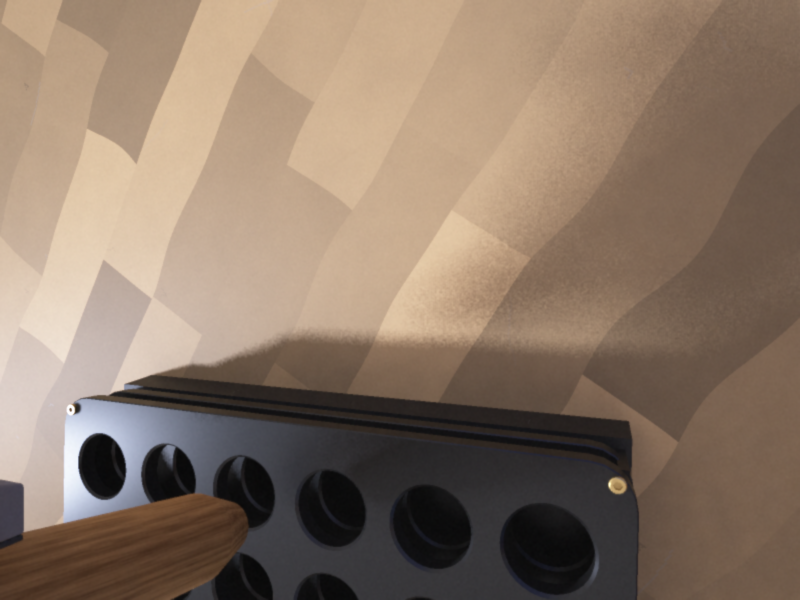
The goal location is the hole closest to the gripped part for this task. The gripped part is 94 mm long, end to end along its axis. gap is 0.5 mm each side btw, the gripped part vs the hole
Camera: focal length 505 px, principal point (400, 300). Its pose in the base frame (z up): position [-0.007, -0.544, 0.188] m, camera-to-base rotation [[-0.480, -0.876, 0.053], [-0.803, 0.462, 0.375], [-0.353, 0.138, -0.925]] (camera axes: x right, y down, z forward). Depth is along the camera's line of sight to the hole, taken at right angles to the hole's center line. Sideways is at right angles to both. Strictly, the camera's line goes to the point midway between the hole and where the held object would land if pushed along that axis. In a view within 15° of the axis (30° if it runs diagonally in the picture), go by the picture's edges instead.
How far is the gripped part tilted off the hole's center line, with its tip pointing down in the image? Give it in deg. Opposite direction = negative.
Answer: 9
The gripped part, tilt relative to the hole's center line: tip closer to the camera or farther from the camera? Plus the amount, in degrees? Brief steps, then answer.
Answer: If it were straight, the gripped part would be seen about 45° from end-on
It's seen about 38° from end-on
Its back end leans 45 - 38 = 7° closer to the camera, so its tip points farther from the camera
So: farther, 7°
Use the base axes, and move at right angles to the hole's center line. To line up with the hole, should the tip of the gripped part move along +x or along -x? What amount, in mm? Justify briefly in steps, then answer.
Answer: Move down in the image ≈ -7.0 mm, along [-0.99, -0.08, 0.11]
Move farther from the camera ≈ 7.0 mm, along [-0.07, 0.99, 0.08]
x: -7.0 × -0.99 + 7.0 × -0.07 = 6.4 mm
So: +x, 6.4 mm
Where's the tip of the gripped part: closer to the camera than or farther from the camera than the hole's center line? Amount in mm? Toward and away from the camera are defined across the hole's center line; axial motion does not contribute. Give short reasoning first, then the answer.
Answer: Tip at (228, 526), hole at (243, 493)
Gap along the axis ≈ 19.8 mm
Pushed straight in, it lands at (265, 503)
Its miss has a component of 16.0 px closer to the camera
Scale that way ≈ 2.3 px/mm
Offset = 16.0 / 2.3 = 7.0 mm
So: closer, 7.0 mm
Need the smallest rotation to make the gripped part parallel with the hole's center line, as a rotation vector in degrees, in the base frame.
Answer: [-6, -9, 0]
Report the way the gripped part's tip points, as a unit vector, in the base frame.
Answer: [-0.28, 0.17, -0.95]
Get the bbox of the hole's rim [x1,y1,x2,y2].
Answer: [215, 457, 273, 529]
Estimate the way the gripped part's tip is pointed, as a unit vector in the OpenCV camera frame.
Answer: [0.33, 0.19, 0.92]
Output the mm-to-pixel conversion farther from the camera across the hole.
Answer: 2.3
